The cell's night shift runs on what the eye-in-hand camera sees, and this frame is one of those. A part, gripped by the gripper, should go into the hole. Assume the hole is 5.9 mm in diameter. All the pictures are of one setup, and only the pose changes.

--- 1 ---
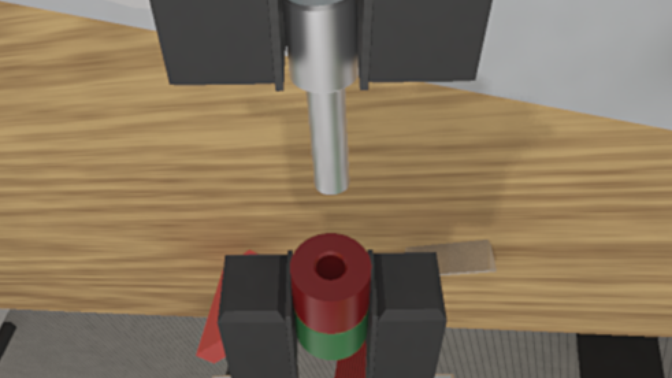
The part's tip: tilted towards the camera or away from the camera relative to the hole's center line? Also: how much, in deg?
5° towards
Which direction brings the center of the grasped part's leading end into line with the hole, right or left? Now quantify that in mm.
0.4 mm left
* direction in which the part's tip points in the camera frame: [0.07, 0.77, 0.63]

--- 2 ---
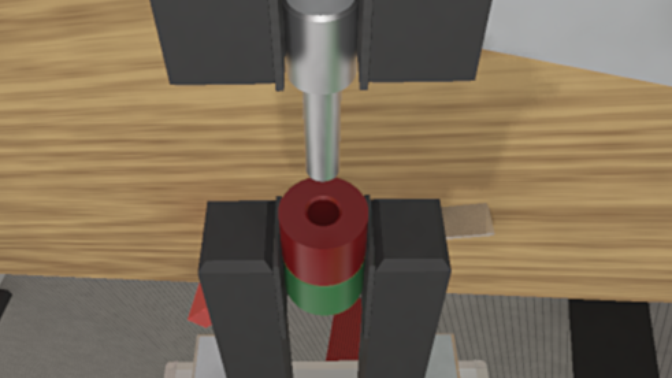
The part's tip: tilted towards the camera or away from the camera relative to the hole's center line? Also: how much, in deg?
0°
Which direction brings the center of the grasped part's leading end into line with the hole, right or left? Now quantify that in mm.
0.0 mm
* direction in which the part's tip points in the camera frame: [0.02, 0.68, 0.73]
